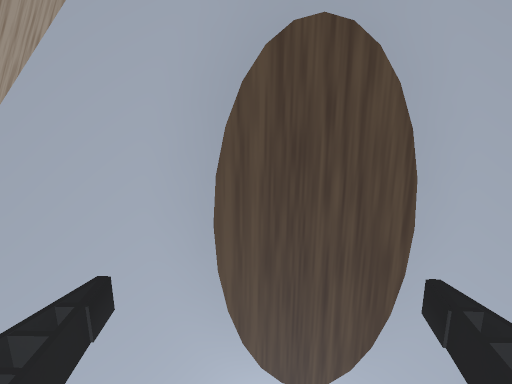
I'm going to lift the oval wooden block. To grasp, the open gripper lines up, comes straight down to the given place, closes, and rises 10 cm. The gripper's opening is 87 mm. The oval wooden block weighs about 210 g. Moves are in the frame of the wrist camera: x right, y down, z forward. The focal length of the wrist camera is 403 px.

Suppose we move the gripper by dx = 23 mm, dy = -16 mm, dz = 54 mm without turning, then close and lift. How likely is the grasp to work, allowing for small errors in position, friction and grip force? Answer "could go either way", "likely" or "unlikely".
could go either way

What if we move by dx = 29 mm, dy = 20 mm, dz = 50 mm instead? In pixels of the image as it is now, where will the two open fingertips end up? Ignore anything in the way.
(226, 312) and (443, 314)

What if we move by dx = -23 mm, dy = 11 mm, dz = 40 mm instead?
(91, 294) and (318, 297)
